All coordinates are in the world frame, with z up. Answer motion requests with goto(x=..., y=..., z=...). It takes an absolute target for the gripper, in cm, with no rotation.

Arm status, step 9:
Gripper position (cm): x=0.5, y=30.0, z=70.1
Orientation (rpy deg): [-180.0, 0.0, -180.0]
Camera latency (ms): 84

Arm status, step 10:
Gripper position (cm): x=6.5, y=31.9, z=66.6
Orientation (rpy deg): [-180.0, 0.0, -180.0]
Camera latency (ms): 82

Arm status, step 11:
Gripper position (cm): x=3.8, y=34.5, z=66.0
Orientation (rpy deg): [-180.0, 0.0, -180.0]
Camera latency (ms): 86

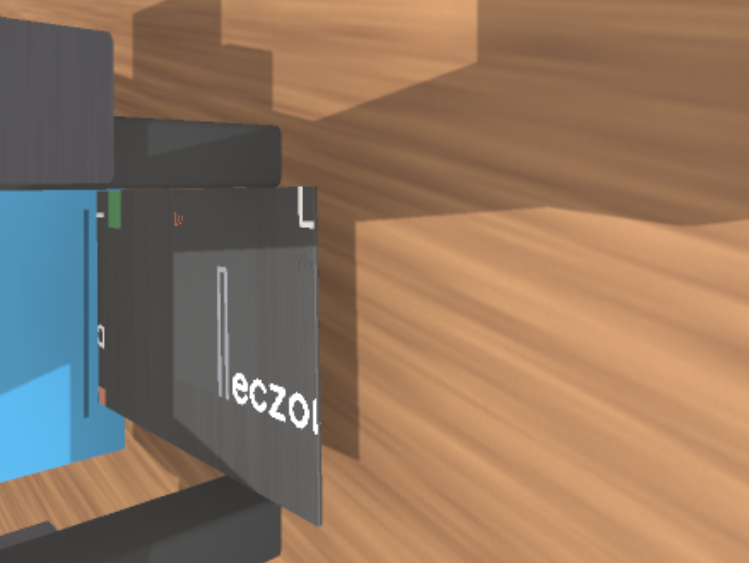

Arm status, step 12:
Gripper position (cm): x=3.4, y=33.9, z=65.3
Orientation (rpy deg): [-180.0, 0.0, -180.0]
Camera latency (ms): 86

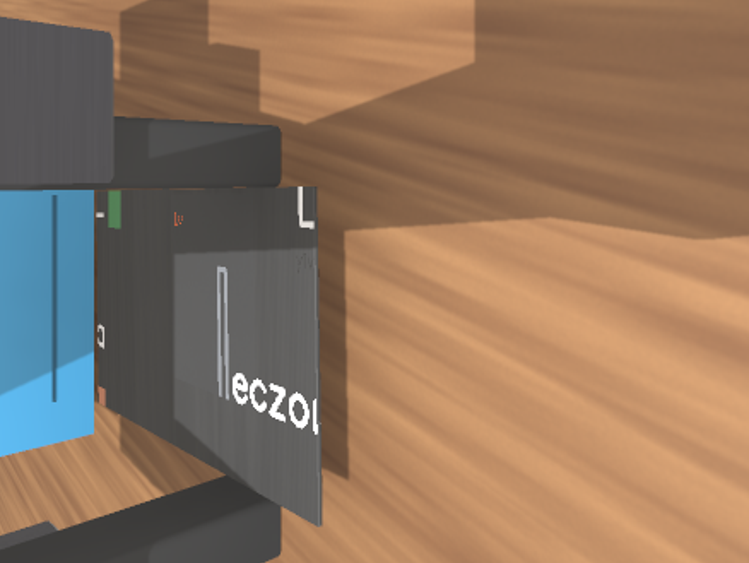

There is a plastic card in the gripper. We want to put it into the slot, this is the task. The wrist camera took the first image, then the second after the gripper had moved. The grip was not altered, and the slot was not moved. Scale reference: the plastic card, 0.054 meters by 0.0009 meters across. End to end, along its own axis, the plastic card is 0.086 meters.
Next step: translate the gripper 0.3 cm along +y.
goto(x=3.4, y=34.2, z=65.3)
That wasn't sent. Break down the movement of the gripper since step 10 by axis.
x=-3.1, y=2.0, z=-1.3
